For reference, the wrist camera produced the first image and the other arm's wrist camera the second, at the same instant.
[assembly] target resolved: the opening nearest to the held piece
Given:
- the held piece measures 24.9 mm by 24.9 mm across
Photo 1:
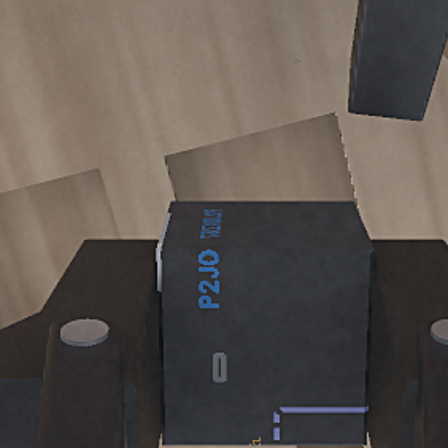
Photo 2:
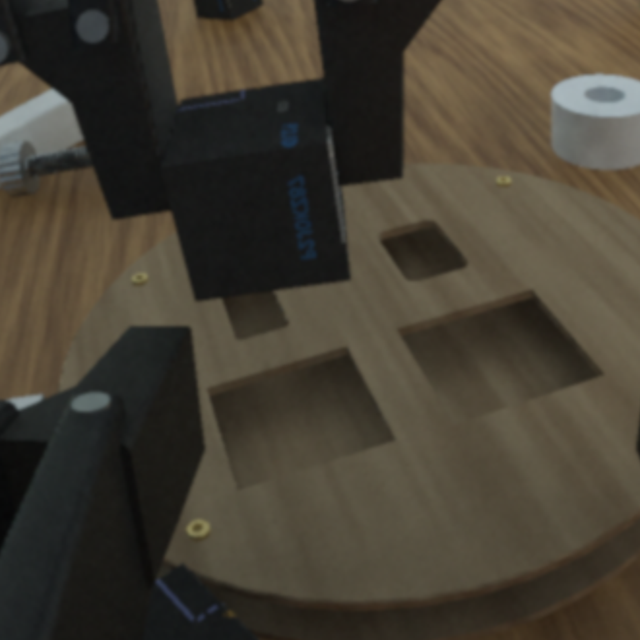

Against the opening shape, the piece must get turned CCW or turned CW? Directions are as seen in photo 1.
CCW
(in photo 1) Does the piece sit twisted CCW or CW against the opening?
It sits twisted 14° CW.
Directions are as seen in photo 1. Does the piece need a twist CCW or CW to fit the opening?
It needs a 14° twist CCW.
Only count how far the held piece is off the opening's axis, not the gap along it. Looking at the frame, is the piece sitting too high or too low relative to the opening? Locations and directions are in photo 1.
Too low
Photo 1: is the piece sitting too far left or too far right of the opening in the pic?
too far left
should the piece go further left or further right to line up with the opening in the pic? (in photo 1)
further right
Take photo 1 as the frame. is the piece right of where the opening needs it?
no
